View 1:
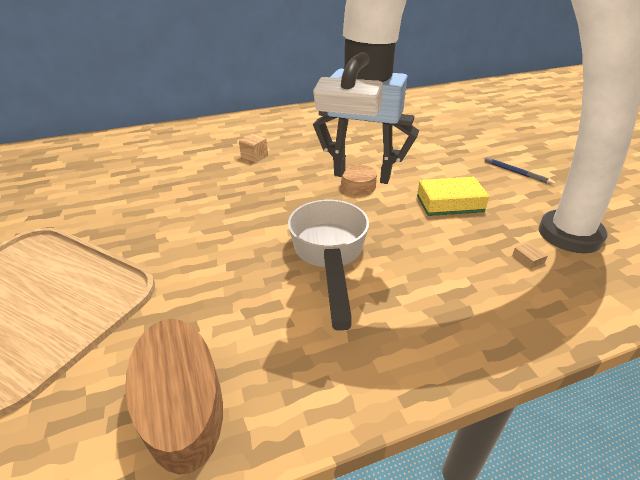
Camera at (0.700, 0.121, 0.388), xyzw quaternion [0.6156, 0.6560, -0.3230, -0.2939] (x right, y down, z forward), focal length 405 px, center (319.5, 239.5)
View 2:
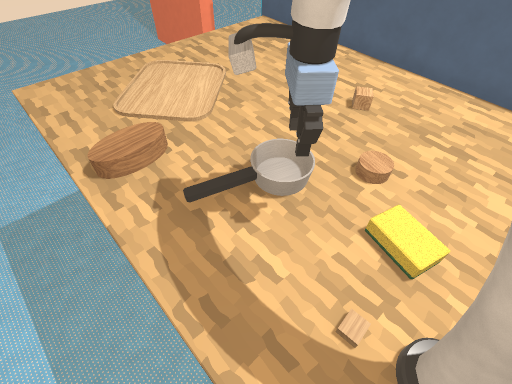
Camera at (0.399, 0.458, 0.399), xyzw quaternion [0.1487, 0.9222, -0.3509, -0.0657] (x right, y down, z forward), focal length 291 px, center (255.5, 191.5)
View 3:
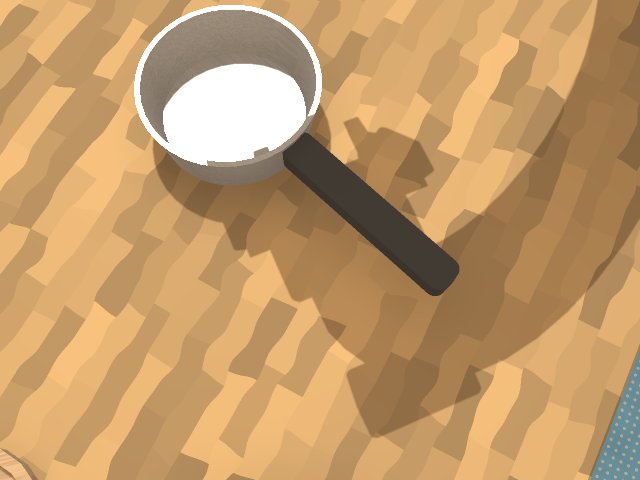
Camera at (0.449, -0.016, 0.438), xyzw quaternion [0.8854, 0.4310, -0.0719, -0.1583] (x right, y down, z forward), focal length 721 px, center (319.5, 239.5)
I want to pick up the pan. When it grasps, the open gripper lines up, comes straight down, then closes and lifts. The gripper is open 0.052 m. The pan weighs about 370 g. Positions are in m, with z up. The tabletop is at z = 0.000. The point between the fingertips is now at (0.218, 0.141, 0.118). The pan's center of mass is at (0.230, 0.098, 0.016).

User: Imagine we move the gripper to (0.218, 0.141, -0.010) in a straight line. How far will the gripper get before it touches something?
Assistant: About 0.115 m
